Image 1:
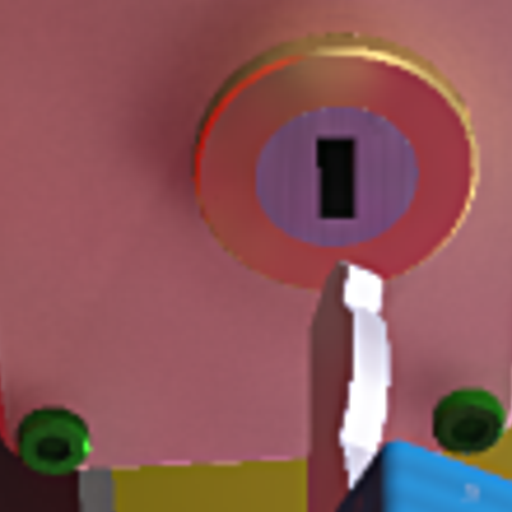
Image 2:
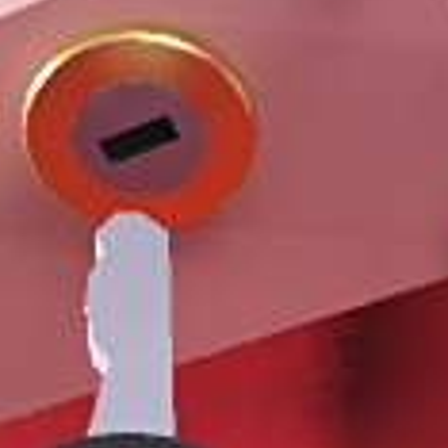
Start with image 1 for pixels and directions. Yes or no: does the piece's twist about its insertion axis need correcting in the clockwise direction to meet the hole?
No
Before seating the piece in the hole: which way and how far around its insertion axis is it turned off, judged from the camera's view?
clockwise 27°
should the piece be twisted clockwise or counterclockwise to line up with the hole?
counterclockwise
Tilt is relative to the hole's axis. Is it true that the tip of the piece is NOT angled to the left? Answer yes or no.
yes
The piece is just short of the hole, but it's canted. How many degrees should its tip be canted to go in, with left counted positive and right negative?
+4°
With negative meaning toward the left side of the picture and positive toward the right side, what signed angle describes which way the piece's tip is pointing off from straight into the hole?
+4°
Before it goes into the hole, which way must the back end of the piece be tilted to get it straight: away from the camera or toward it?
The back end must be tilted 3° toward the camera.
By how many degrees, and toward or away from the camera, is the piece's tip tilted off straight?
3 degrees, toward the camera.
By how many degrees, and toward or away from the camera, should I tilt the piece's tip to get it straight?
3 degrees, away from the camera.
